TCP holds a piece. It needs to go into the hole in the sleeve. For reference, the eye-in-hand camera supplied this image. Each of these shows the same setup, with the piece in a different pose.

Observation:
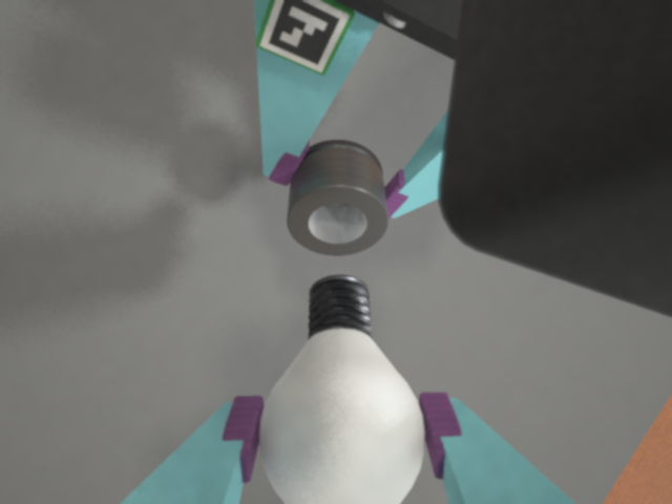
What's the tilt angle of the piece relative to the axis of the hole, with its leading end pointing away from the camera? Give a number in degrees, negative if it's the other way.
0
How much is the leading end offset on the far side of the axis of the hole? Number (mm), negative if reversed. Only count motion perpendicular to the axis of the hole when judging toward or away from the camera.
0
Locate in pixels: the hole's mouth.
x=337, y=224
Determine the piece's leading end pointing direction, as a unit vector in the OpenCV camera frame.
[-0.01, -0.77, 0.64]
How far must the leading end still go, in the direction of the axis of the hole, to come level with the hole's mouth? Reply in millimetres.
26 mm

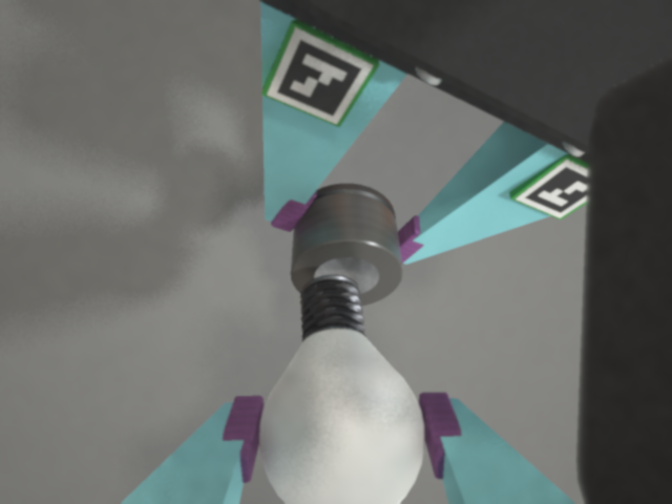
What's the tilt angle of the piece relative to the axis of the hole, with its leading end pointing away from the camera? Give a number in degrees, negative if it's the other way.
0
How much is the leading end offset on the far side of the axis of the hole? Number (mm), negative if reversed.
0
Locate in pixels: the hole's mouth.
x=346, y=277
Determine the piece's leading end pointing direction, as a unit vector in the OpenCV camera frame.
[-0.08, -0.77, 0.64]
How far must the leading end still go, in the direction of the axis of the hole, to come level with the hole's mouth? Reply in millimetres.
5 mm

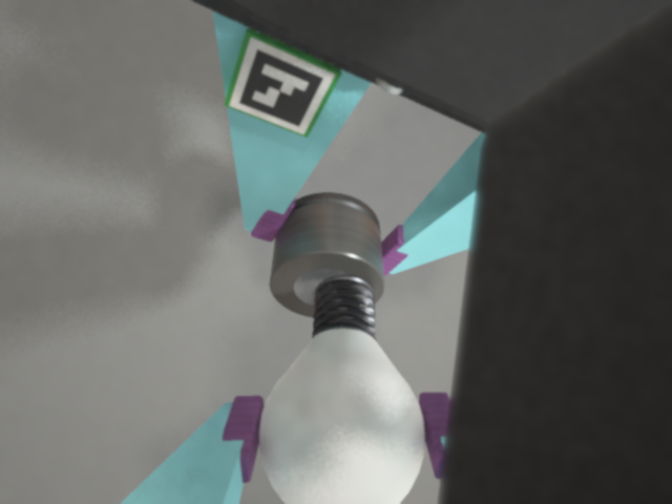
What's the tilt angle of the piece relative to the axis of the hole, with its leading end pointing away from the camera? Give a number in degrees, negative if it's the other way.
0
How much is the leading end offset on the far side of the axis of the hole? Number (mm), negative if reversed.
+1
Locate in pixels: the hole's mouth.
x=327, y=289
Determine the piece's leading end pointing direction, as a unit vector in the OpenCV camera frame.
[0.03, -0.76, 0.65]
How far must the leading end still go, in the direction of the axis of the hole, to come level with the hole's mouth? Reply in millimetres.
0 mm

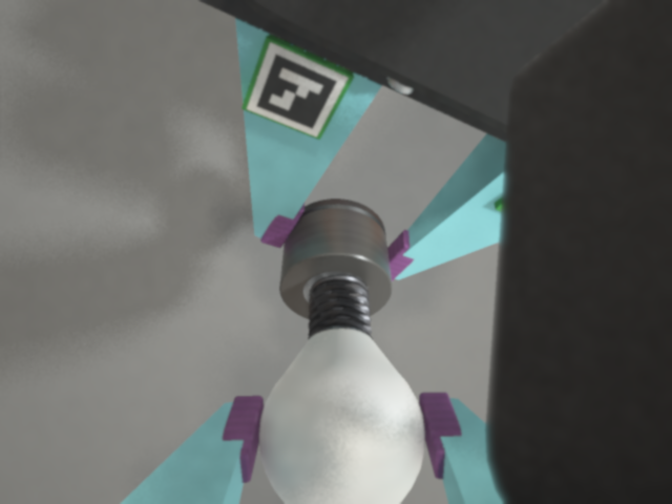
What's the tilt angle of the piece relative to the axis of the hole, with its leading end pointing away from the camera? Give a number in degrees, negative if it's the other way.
-3
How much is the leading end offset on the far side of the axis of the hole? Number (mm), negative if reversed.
-2
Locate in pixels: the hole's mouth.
x=335, y=292
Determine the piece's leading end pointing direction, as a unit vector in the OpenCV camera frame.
[-0.01, -0.77, 0.64]
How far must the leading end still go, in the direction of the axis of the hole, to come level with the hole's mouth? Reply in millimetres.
1 mm

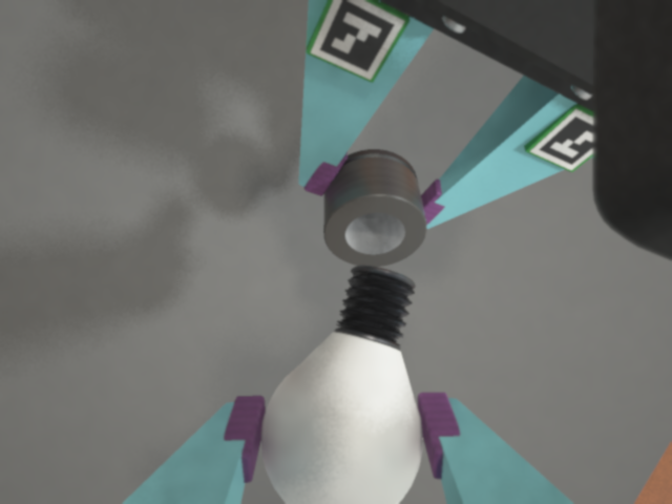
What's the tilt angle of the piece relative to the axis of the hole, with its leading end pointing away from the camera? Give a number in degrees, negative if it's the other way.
-25
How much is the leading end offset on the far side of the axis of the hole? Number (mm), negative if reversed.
-12
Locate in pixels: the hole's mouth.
x=375, y=234
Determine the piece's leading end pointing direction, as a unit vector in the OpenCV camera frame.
[0.28, -0.93, 0.25]
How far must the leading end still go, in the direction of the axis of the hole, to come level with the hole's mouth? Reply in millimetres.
27 mm

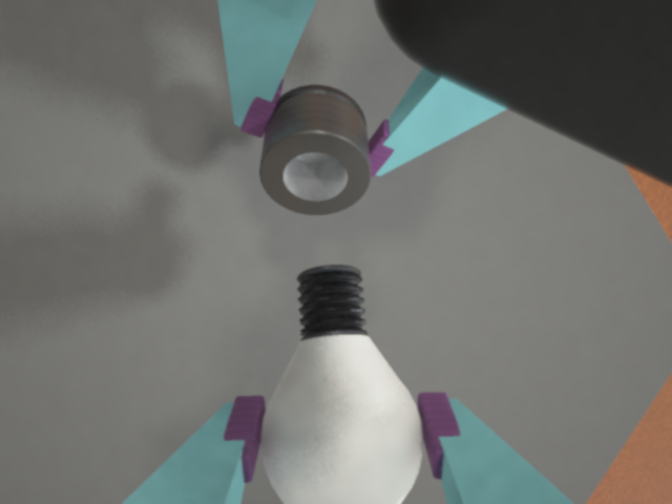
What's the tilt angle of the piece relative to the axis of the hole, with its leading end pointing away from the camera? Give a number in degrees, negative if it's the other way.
-19
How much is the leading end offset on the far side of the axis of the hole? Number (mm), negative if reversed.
+5
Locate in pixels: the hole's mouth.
x=315, y=178
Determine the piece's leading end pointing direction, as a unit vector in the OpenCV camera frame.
[-0.08, -0.94, 0.33]
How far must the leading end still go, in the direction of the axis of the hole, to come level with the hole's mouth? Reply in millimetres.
30 mm

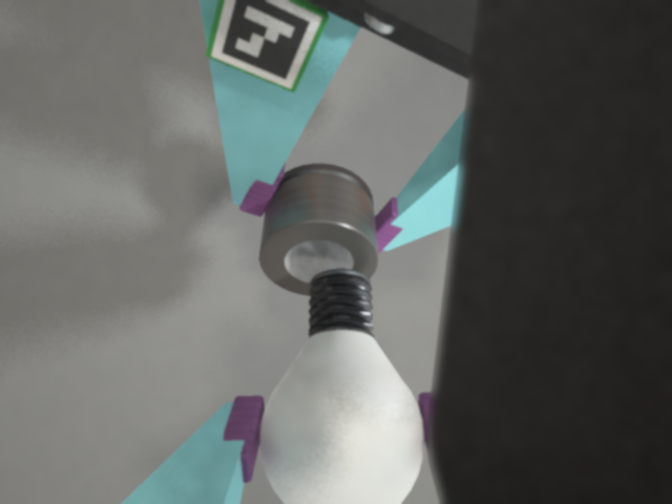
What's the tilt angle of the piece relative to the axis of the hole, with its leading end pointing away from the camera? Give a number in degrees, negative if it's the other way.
-9
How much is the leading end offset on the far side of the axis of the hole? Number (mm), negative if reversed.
+3
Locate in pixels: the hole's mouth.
x=319, y=263
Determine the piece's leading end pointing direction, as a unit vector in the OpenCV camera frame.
[-0.01, -0.86, 0.52]
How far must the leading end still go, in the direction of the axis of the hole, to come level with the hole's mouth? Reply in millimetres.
4 mm

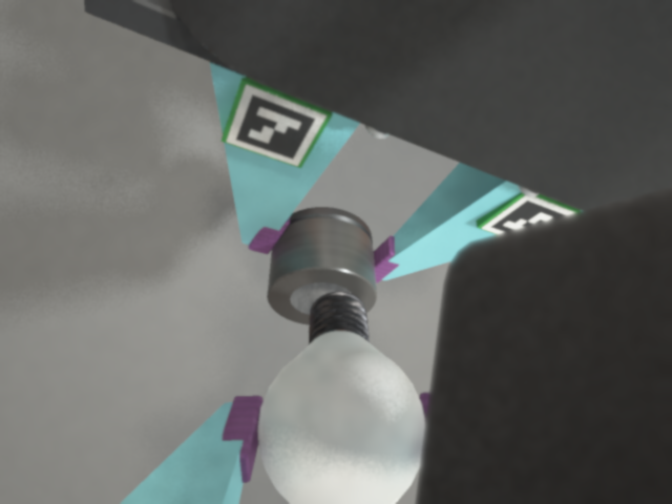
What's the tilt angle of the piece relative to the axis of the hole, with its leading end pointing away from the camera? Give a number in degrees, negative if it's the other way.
+19
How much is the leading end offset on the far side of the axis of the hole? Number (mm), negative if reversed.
+2
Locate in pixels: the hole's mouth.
x=322, y=300
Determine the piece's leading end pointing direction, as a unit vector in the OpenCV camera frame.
[-0.02, -0.55, 0.84]
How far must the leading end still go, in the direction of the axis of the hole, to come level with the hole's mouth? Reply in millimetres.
3 mm
